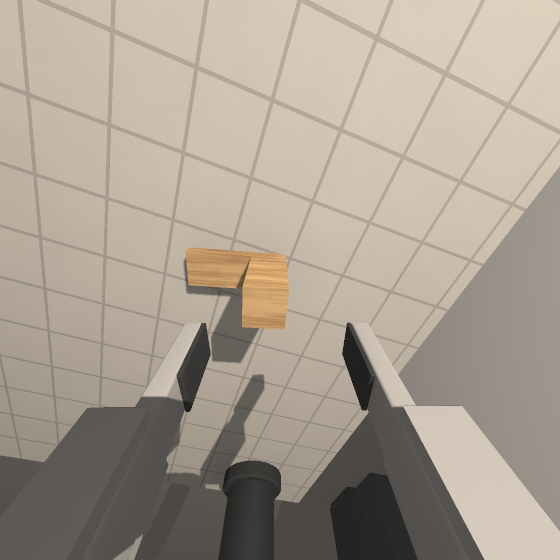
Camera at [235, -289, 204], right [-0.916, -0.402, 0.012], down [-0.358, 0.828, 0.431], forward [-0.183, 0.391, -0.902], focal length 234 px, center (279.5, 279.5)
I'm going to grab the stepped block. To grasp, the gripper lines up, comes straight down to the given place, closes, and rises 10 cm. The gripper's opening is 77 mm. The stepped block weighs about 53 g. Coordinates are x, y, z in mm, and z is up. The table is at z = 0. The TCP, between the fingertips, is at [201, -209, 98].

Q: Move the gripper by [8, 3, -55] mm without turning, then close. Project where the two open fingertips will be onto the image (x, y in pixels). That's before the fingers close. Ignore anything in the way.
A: [216, 291] and [315, 292]

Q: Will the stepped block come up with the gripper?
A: Yes
